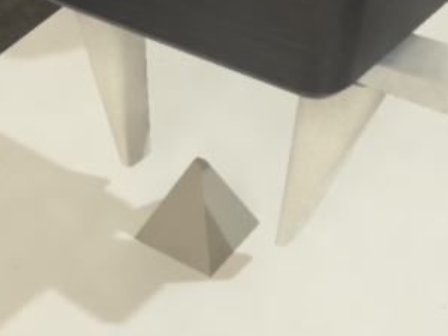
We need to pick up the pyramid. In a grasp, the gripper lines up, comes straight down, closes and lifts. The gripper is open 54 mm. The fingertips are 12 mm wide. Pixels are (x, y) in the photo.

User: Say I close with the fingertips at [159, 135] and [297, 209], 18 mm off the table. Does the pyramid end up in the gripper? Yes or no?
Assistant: No
